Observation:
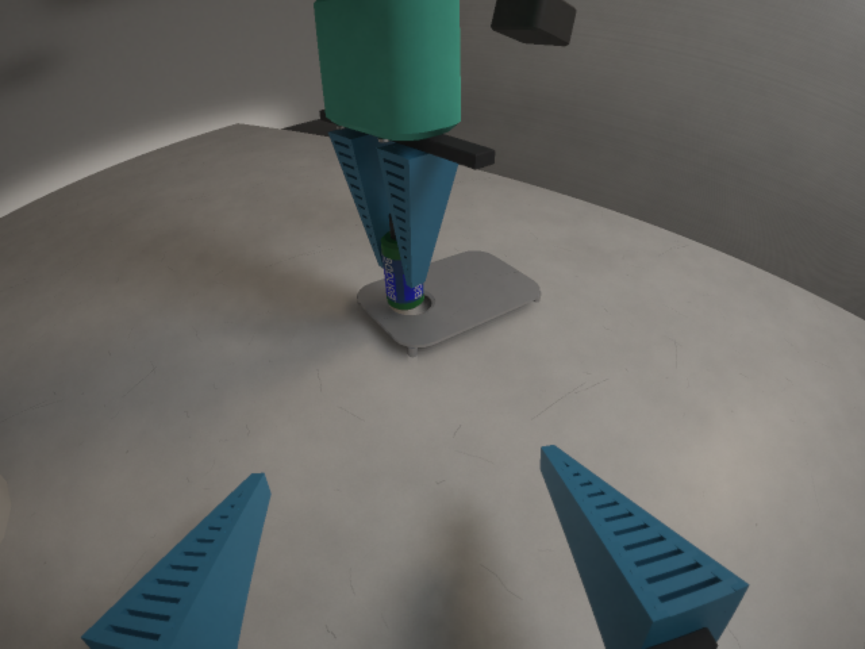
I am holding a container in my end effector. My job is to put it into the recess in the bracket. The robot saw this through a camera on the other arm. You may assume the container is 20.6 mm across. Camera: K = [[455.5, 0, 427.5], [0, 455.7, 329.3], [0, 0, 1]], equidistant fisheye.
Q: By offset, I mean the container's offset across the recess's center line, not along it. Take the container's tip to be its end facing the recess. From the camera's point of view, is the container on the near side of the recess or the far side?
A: The near side.
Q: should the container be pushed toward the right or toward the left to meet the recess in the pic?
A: toward the right
